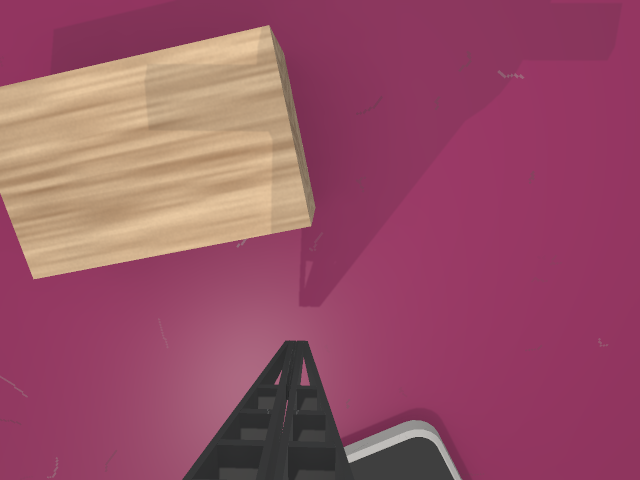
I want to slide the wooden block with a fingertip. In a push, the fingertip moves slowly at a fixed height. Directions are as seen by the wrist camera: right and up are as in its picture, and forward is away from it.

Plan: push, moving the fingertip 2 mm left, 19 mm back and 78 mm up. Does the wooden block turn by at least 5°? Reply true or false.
true

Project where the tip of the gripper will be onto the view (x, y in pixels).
[285, 86]

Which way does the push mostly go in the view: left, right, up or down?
up

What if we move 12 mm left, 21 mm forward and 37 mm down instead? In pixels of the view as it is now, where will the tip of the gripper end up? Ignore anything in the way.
[267, 430]

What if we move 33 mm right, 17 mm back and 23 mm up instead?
[409, 282]

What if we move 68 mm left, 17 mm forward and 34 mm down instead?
[114, 428]

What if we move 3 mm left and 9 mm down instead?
[286, 374]
